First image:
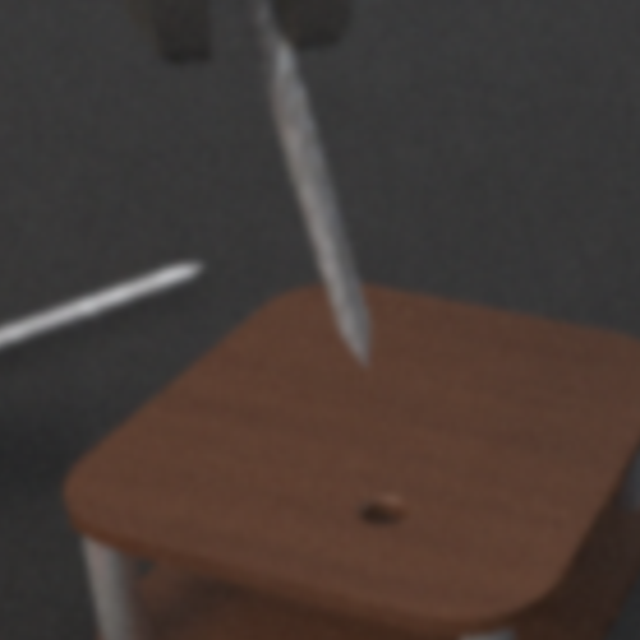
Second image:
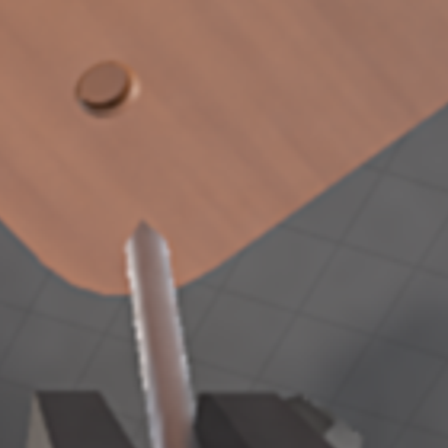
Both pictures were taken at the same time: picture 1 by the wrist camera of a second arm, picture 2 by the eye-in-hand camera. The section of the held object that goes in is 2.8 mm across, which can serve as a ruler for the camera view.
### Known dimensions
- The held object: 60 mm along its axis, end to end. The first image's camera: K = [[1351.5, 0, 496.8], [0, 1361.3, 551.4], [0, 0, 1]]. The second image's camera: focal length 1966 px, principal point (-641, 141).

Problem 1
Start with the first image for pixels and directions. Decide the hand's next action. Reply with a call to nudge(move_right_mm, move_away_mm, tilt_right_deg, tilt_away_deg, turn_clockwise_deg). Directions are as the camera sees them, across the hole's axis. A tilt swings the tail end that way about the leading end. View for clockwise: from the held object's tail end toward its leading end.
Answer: nudge(1.0, 3.3, 12, 4, 0)
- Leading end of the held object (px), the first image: (366, 365)
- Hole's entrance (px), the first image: (383, 510)
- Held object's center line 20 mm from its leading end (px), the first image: (307, 165)
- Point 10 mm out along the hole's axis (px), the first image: (379, 425)
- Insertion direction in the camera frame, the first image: [-0.02, 0.81, 0.59]
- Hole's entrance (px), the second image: (107, 90)
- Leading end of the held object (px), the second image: (142, 221)
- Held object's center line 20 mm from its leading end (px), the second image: (162, 357)
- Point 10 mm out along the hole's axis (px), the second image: (142, 141)
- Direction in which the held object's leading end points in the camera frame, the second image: [0.28, -0.42, 0.86]
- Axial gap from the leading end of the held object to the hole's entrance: 18 mm
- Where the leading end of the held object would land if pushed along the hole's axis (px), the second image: (77, 120)
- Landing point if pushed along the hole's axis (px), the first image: (373, 529)
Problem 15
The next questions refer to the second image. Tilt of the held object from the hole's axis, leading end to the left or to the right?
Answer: Right
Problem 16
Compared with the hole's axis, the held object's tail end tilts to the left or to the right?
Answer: Left
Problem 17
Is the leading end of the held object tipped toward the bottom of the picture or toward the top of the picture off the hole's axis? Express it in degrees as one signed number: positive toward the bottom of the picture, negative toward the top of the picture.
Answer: 0
